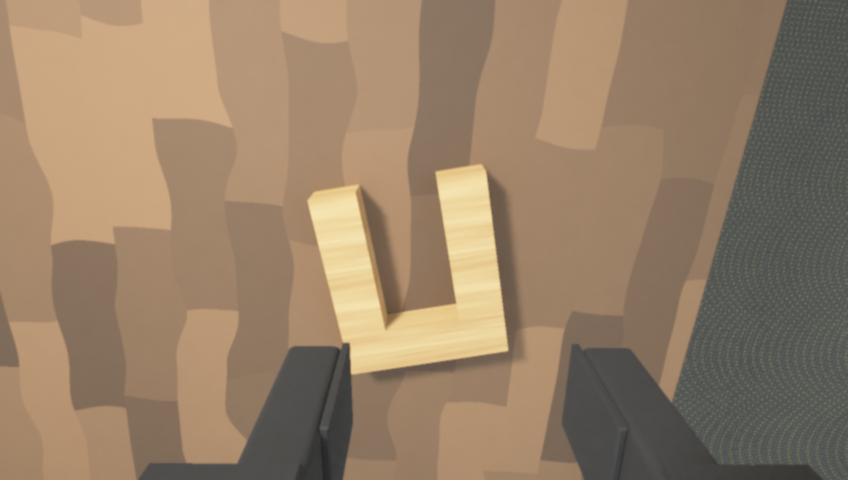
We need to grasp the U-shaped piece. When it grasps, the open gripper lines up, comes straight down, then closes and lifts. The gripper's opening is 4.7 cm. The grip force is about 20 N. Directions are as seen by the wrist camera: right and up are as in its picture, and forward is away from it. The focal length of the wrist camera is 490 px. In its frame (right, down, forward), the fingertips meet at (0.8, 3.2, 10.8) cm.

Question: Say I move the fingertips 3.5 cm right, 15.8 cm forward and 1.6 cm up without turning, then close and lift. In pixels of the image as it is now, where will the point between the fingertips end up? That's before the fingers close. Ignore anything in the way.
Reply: (502, 269)

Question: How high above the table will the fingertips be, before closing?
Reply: 1.0 cm

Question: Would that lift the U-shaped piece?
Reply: No

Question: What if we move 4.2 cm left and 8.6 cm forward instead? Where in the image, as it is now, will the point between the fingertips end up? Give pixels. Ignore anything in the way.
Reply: (337, 319)

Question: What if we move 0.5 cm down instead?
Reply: (459, 405)

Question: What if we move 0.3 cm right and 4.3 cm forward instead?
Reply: (458, 343)

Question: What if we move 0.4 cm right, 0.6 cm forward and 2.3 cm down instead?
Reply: (473, 476)
